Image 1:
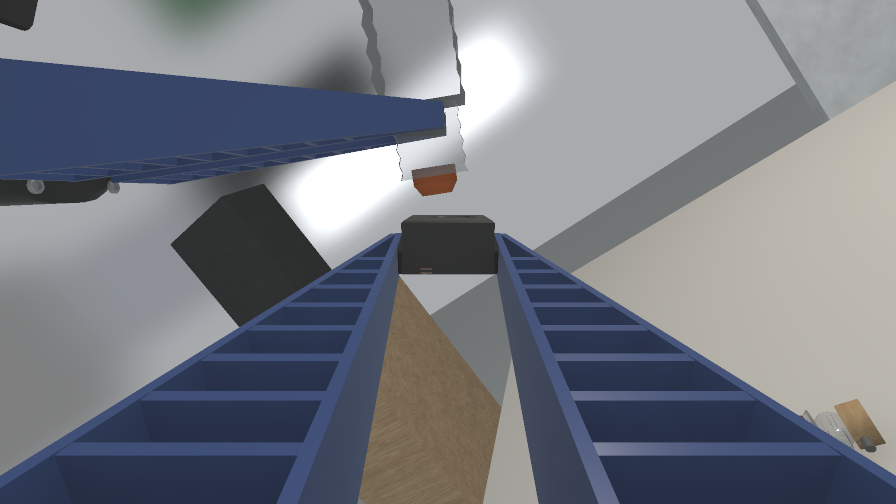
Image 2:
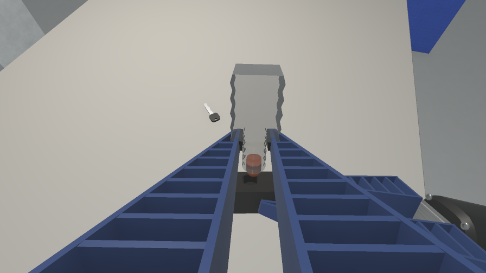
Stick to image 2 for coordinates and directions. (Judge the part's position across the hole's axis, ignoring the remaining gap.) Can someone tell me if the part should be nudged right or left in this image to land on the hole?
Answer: It should be nudged left.
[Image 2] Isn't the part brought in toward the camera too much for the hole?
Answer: Yes
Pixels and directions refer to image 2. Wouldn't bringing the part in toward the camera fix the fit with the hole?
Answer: No
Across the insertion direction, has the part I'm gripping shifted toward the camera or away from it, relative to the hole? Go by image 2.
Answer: It has shifted toward the camera.
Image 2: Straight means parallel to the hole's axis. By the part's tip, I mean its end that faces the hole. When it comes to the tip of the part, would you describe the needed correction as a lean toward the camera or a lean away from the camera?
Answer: Toward
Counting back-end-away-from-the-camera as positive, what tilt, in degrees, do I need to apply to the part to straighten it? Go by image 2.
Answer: 9 degrees
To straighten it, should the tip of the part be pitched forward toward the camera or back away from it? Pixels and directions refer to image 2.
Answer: The tip should be pitched forward toward the camera.
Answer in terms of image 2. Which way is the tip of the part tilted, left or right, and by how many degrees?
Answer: Left, 2 degrees
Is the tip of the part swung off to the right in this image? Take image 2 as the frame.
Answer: No.
